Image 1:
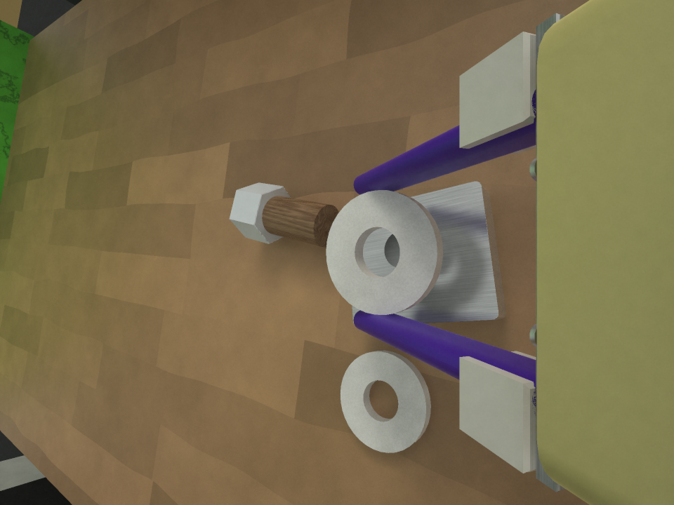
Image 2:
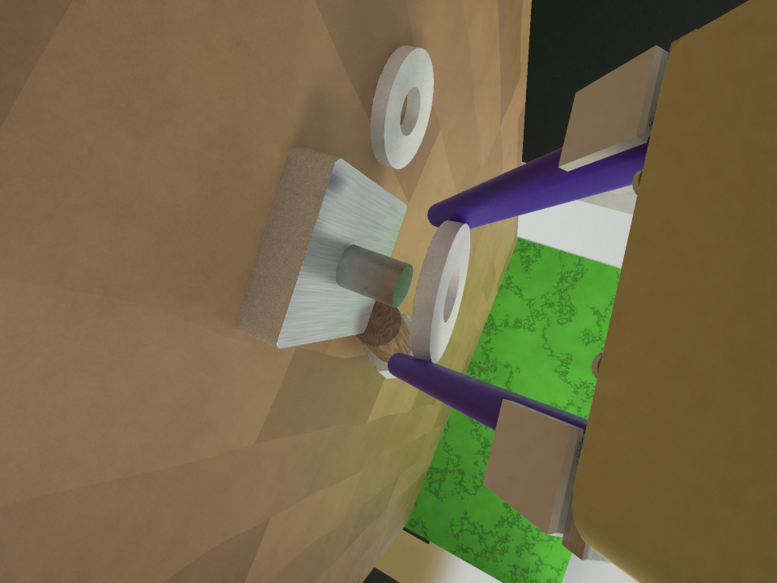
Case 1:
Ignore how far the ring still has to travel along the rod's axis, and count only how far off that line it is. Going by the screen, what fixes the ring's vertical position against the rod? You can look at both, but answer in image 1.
Bring it higher
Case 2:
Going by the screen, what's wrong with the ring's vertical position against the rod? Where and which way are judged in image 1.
It's low
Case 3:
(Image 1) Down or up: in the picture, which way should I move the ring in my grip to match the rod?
up
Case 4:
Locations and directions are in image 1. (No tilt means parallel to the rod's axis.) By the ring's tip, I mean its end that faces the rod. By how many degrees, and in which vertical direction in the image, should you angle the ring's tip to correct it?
7° down
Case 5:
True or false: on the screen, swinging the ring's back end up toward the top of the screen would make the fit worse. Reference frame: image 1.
False
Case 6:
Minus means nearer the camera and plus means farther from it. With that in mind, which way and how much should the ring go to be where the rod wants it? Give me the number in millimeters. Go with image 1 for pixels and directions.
-2.3 mm
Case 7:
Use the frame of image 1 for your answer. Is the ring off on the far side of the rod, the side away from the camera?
Yes
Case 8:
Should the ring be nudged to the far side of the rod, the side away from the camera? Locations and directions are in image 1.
No
